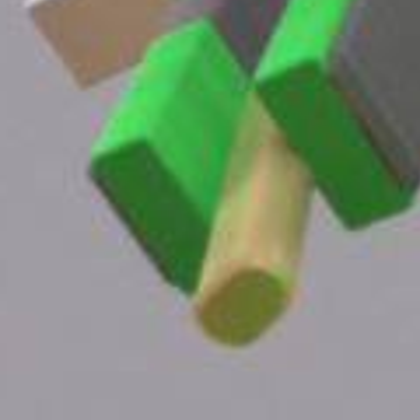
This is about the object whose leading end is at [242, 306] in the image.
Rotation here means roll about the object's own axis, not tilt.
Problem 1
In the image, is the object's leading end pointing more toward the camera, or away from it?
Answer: toward
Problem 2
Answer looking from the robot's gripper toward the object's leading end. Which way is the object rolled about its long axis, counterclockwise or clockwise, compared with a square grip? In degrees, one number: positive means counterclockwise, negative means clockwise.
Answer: -20.7
